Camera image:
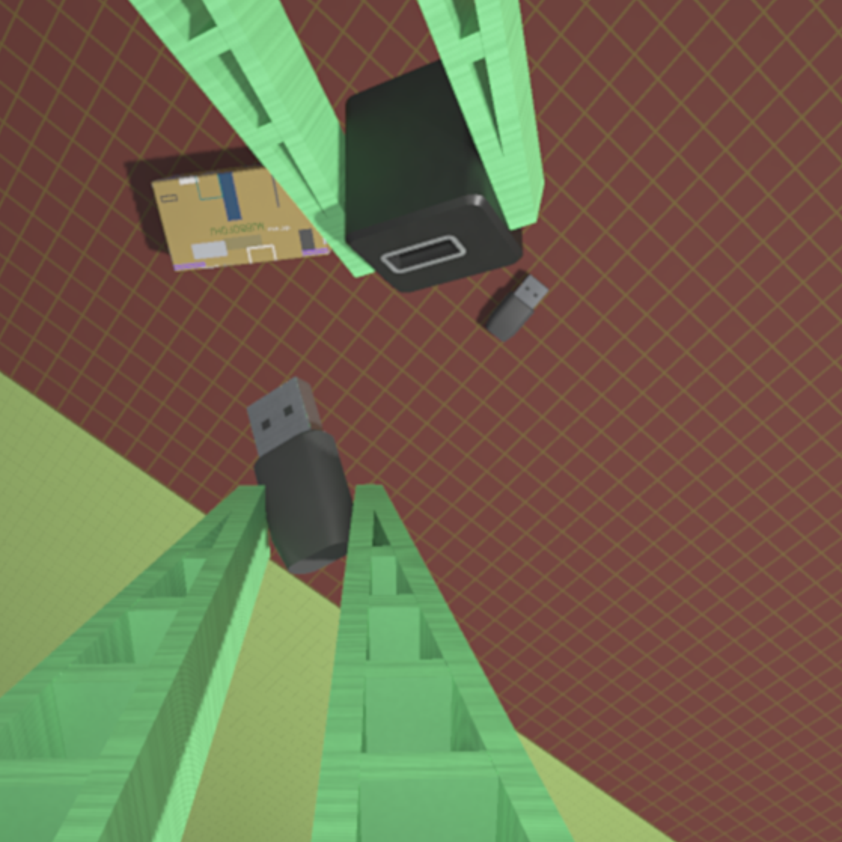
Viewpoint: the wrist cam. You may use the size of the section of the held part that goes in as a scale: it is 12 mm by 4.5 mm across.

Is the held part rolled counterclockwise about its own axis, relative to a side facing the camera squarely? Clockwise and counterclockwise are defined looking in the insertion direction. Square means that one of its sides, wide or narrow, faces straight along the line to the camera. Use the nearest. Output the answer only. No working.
Yes

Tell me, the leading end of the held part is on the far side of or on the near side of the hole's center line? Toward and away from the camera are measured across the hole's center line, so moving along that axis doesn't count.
Far side

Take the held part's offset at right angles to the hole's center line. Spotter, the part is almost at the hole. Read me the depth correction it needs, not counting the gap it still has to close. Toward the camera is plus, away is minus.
+15.6 mm

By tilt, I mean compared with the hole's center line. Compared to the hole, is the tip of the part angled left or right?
Left.

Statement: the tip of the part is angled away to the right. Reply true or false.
false

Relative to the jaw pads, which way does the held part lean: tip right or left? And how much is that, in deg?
Left, 16°

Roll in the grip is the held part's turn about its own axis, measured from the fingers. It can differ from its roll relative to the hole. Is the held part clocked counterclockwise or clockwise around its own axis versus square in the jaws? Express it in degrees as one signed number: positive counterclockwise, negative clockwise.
32

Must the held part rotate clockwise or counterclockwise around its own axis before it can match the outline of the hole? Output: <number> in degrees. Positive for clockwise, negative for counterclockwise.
2

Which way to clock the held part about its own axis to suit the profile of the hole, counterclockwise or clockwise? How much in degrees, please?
Clockwise, 2°

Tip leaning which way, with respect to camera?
Away from the camera.

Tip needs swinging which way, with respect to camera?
Toward the camera.
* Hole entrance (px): (423, 254)
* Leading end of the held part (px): (277, 395)
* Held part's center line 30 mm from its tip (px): (317, 541)
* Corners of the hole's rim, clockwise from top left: (384, 257), (450, 237), (462, 252), (398, 270)
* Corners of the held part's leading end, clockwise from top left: (245, 407), (295, 375), (310, 383), (261, 414)
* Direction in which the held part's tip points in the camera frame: [-0.29, -0.88, 0.38]
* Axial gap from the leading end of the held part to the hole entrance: 20.4 mm
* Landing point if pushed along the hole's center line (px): (280, 295)
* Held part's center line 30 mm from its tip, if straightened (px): (273, 555)
